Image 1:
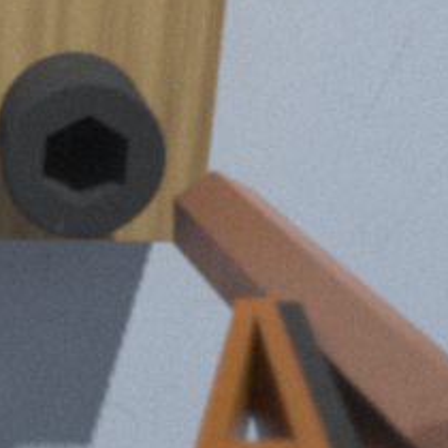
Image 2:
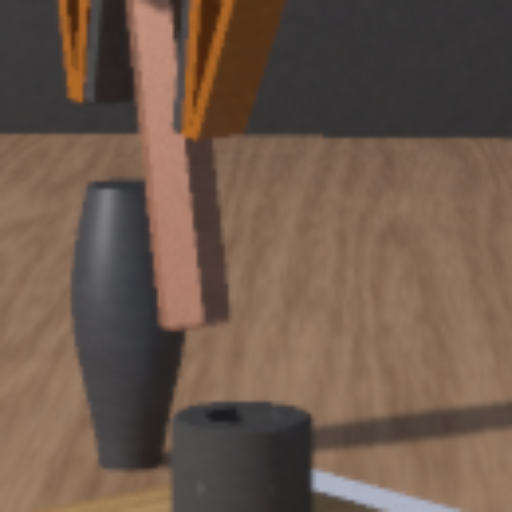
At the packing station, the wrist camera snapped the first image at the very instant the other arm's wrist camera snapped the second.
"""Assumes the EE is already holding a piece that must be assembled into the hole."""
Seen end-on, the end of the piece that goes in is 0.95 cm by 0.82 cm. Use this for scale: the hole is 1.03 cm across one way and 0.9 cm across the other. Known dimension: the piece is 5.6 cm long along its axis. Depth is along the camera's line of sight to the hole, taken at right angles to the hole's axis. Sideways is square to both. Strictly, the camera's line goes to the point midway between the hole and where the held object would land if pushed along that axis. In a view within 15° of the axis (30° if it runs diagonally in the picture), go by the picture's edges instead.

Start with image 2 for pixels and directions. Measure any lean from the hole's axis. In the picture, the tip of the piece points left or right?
right

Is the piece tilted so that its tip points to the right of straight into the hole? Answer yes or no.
yes

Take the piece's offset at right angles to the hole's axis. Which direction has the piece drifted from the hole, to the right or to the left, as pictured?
It has drifted to the left.

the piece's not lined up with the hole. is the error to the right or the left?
to the left

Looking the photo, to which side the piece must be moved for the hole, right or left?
Right

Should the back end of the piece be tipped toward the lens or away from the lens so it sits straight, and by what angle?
Toward the lens, 7°

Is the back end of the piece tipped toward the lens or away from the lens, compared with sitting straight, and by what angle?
Away from the lens, 7°

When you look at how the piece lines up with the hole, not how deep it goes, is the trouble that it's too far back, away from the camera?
Yes

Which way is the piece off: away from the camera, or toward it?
away
